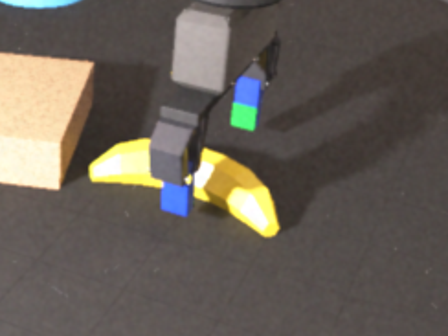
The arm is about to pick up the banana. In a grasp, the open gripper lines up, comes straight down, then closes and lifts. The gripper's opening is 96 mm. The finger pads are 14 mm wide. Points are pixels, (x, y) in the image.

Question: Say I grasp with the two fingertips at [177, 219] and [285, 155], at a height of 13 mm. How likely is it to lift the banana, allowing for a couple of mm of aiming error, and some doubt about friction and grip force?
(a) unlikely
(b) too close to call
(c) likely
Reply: b
